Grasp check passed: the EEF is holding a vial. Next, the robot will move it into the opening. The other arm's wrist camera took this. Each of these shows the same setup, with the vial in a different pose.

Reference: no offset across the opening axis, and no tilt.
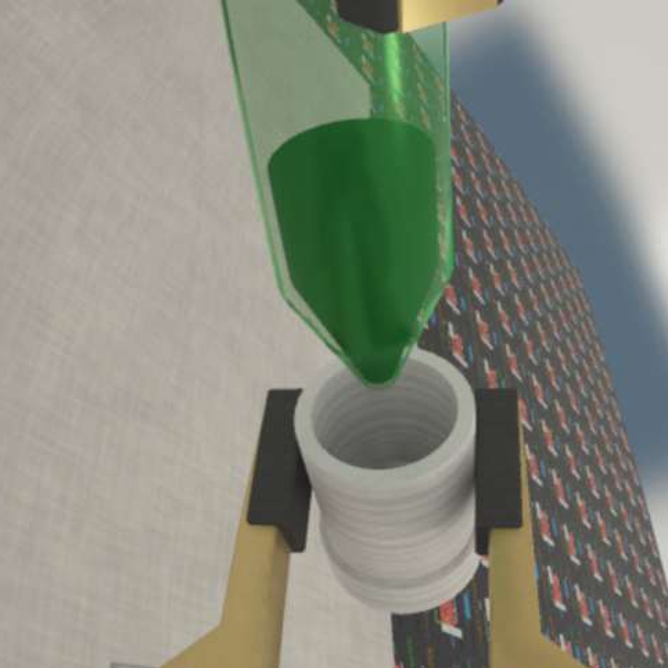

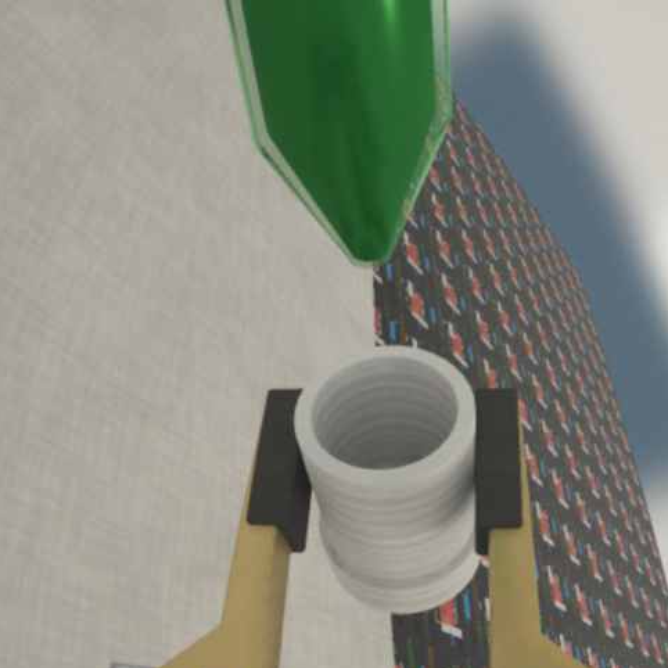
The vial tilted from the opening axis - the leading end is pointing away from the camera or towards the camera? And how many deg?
Away, 2 deg
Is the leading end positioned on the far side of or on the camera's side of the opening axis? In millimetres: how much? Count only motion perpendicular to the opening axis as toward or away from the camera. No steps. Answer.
Far side, 2.7 mm
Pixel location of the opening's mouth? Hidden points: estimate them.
x=383, y=409
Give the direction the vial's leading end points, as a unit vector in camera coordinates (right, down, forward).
[0.01, 0.61, 0.79]
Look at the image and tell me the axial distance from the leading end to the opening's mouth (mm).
27.9 mm

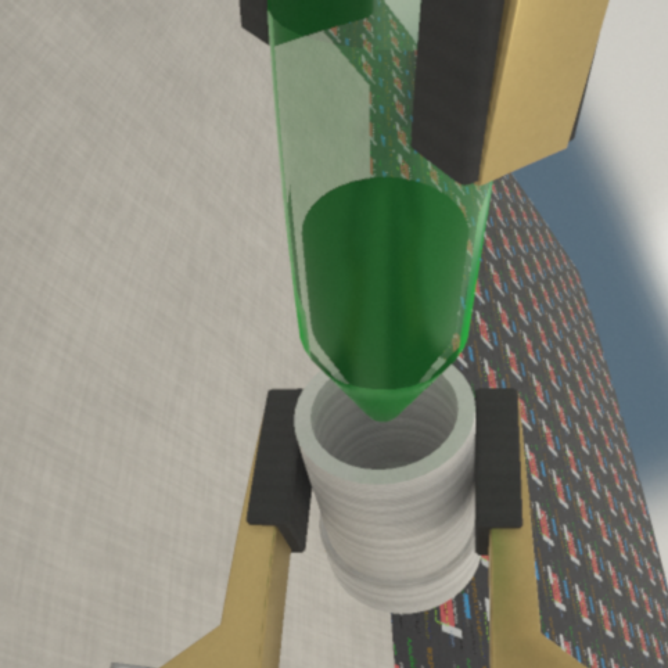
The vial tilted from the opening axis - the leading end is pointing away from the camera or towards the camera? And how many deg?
Away, 8 deg
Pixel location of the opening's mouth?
x=383, y=409
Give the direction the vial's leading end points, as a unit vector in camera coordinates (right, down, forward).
[-0.11, 0.55, 0.83]
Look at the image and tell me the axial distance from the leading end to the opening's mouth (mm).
0.6 mm

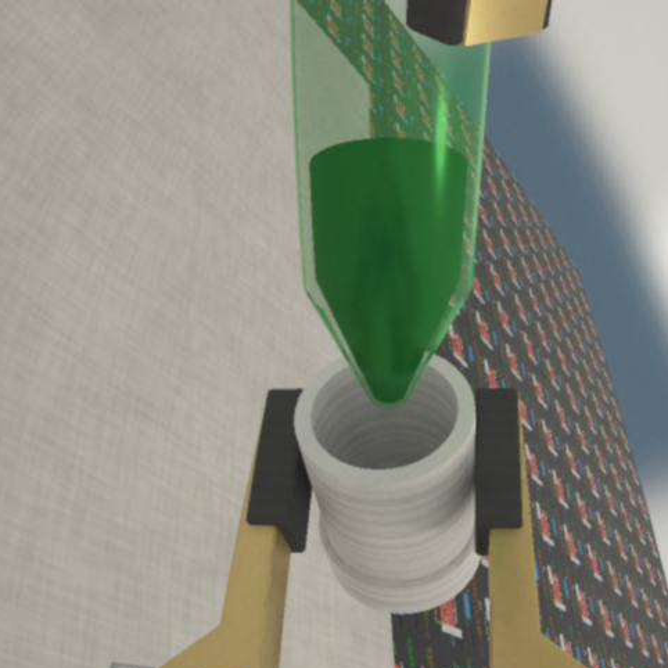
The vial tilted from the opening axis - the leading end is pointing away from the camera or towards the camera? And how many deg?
Towards, 9 deg
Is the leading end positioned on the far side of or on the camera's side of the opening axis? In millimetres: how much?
Camera's side, 1.8 mm
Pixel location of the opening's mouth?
x=383, y=409
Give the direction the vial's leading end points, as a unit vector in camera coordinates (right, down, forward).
[-0.06, 0.77, 0.64]
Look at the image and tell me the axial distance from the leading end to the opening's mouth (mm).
4.6 mm

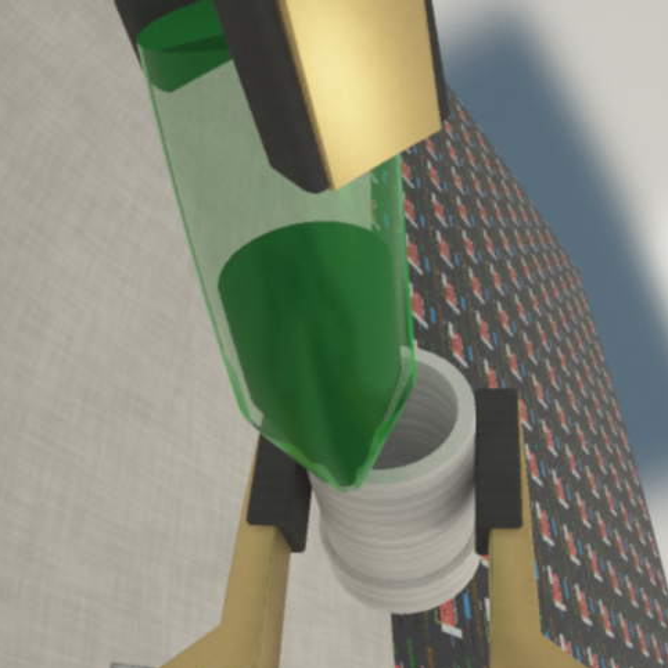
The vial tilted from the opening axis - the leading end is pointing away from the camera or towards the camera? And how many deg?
Towards, 2 deg
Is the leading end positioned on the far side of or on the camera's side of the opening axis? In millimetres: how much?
Camera's side, 11.7 mm
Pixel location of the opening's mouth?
x=383, y=409
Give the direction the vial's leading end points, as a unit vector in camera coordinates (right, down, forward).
[0.00, 0.68, 0.74]
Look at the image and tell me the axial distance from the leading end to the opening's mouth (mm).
0.3 mm

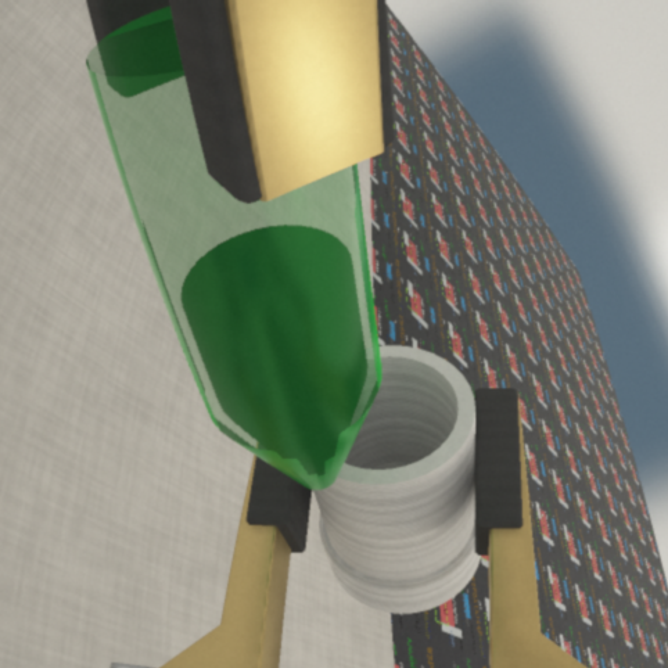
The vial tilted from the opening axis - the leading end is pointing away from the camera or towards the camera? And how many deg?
0 deg
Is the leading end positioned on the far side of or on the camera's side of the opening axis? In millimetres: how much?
Camera's side, 9.9 mm
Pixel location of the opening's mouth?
x=383, y=409
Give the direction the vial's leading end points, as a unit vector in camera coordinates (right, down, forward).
[0.00, 0.65, 0.76]
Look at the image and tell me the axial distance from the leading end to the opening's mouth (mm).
0.1 mm
